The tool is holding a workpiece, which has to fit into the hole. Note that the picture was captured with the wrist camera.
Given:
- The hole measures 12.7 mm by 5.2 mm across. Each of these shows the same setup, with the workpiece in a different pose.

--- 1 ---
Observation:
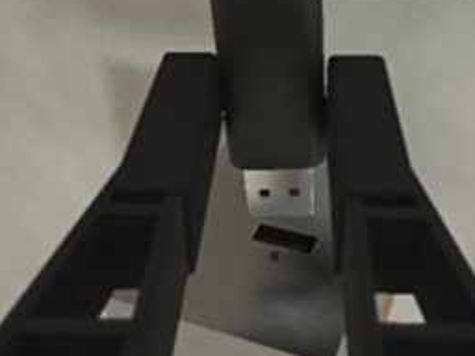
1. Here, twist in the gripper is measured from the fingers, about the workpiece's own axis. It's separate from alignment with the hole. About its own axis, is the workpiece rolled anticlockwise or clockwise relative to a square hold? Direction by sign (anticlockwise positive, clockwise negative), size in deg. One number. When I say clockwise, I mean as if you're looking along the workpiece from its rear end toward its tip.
0.0
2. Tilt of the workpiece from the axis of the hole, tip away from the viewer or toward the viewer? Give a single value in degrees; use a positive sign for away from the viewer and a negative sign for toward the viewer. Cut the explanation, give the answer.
0.8
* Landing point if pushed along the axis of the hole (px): (282, 255)

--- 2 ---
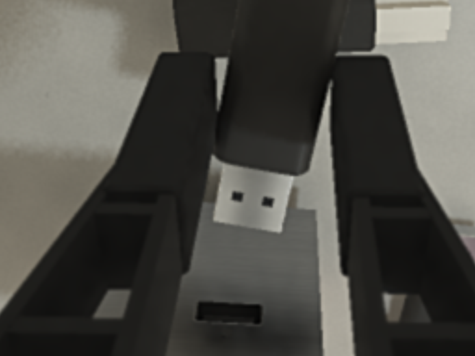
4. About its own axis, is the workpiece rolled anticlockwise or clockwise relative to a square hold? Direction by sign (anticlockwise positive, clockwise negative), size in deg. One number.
1.4
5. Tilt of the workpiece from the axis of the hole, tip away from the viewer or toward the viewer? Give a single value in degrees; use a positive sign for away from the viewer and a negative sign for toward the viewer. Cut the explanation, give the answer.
-7.3
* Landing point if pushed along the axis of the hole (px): (241, 316)

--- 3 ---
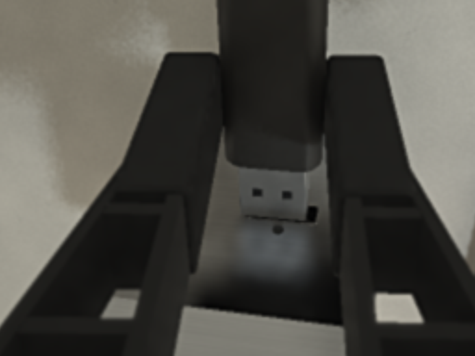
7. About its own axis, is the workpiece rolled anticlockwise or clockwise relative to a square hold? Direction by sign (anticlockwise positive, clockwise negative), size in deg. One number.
-7.1
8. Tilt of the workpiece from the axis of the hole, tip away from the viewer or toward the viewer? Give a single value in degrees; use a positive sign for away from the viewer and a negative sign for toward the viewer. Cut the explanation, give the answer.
1.4
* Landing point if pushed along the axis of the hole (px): (274, 211)

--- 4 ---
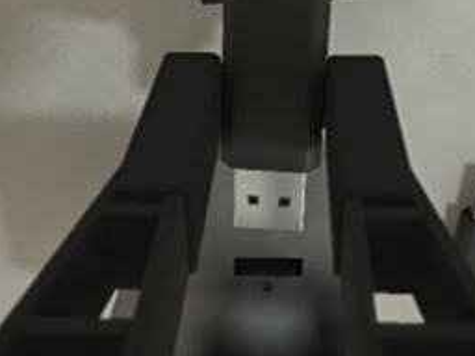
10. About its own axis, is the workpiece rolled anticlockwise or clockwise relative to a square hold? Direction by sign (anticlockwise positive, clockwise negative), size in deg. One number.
-2.5
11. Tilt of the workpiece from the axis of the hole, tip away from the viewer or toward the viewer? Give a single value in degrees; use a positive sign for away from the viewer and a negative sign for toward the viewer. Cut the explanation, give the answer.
-8.5
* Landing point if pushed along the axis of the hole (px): (269, 261)

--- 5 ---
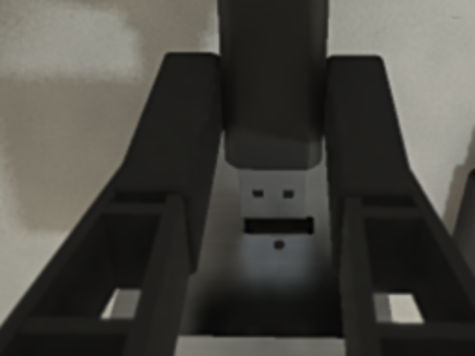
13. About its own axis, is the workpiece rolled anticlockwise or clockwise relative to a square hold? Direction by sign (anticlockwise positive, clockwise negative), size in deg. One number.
0.0
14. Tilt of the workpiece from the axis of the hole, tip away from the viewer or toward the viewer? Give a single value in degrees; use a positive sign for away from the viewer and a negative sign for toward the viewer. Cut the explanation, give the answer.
0.0
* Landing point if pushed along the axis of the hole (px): (273, 217)

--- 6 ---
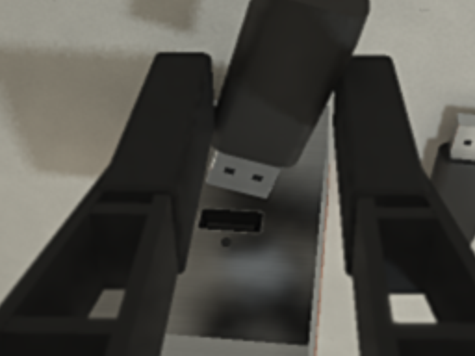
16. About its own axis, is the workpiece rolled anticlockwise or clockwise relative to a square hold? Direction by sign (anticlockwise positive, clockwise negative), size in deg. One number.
-4.2
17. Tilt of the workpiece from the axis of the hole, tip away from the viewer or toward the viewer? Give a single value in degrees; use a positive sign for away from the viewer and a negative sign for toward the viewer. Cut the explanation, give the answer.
7.5
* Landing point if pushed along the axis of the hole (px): (242, 217)

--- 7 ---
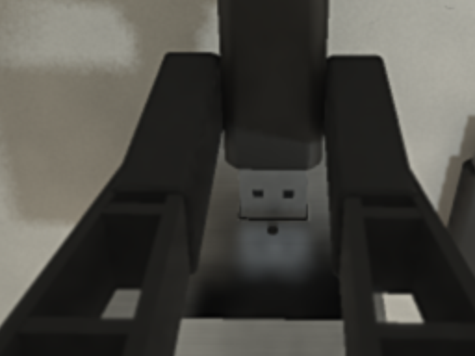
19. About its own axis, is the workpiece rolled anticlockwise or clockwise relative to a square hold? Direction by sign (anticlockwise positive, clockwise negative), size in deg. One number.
0.0
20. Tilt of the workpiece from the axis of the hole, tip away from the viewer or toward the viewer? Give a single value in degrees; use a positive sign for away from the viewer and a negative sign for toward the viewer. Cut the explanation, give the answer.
0.0
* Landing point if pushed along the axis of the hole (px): (273, 211)

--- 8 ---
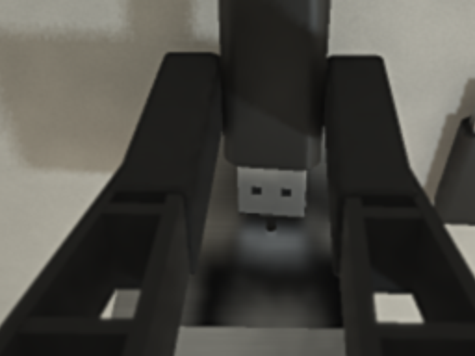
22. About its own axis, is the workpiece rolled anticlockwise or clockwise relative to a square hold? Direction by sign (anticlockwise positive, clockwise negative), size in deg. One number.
-3.5
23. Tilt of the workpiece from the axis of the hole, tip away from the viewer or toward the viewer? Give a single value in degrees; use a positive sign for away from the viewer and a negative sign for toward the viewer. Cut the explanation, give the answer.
-10.0
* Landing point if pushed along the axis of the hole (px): (272, 213)
